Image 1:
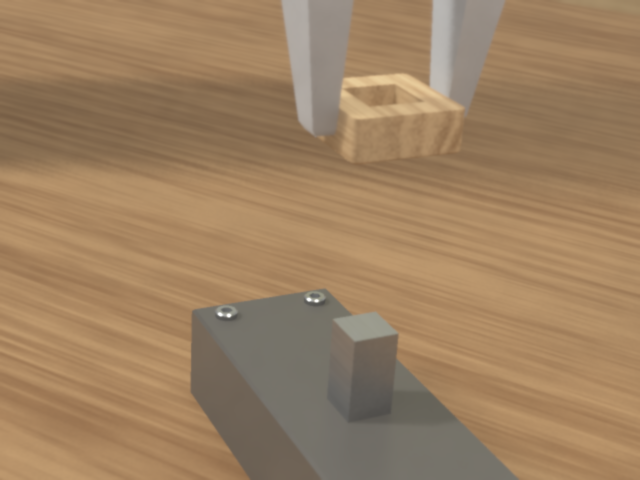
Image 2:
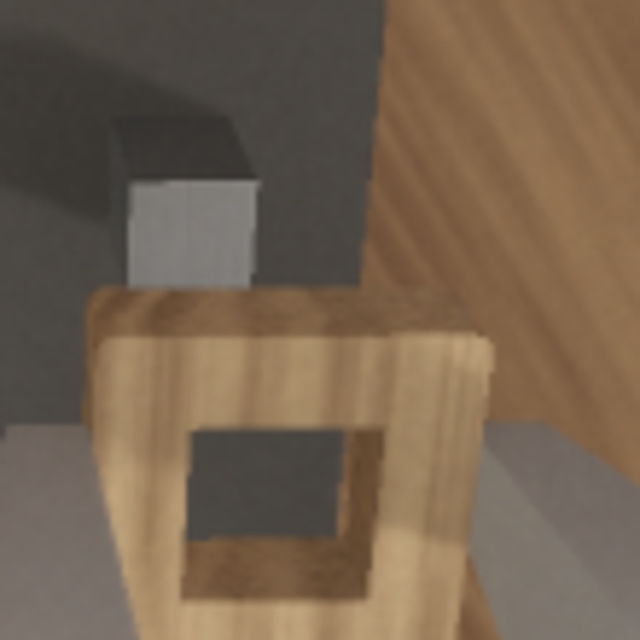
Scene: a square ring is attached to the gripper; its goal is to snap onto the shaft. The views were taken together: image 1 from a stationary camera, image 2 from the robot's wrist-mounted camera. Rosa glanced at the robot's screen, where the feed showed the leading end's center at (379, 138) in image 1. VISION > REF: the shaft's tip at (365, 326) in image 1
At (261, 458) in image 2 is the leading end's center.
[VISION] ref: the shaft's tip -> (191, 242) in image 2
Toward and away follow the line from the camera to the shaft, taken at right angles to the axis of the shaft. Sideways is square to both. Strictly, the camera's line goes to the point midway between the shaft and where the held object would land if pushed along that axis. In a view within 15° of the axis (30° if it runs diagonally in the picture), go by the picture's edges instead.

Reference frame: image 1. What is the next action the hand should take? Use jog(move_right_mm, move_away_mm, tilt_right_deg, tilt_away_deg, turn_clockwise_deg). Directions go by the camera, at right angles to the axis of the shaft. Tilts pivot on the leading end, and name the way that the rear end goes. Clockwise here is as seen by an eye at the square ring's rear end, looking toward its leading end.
jog(0.4, -0.4, 0, 0, 0)
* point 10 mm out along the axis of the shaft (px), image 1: (369, 275)
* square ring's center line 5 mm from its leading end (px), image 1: (381, 109)
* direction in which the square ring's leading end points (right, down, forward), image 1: [-0.06, 0.91, 0.41]
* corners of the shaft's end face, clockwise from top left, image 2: (130, 182), (257, 181), (249, 302), (126, 302)
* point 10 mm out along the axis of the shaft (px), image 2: (207, 293)
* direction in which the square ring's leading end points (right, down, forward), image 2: [-0.01, -0.48, 0.88]
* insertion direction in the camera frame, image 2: [-0.01, -0.49, 0.87]
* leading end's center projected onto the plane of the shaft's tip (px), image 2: (193, 250)
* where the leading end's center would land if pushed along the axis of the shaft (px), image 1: (363, 325)
